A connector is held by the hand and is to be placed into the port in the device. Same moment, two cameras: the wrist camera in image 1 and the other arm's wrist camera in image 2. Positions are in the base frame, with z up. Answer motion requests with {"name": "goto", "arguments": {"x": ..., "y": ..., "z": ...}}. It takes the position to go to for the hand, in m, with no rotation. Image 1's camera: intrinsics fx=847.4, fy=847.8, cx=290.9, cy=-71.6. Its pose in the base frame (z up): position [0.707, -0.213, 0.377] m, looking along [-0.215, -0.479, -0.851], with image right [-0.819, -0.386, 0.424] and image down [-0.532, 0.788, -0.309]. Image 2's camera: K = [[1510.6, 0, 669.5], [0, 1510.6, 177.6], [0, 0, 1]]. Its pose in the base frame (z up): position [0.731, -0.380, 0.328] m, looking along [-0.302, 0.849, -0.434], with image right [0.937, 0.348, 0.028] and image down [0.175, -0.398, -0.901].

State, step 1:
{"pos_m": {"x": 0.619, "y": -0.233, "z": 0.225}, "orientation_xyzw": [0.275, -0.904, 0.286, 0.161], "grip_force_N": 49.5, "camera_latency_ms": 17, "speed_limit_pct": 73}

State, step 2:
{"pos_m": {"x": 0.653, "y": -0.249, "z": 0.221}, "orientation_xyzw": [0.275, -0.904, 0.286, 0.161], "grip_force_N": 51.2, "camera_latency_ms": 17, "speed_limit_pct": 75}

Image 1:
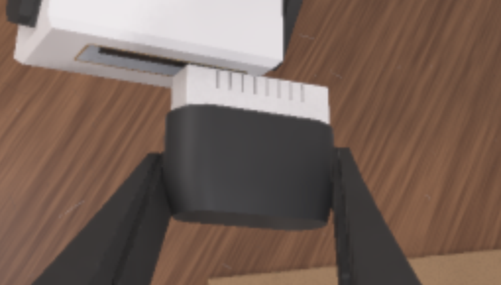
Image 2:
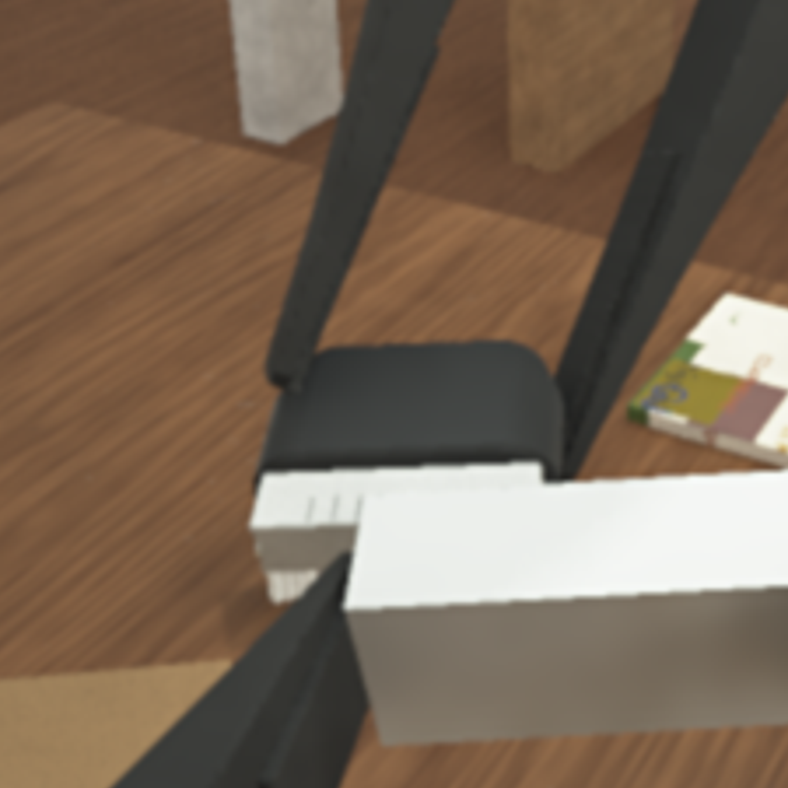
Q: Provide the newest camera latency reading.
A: 17 ms
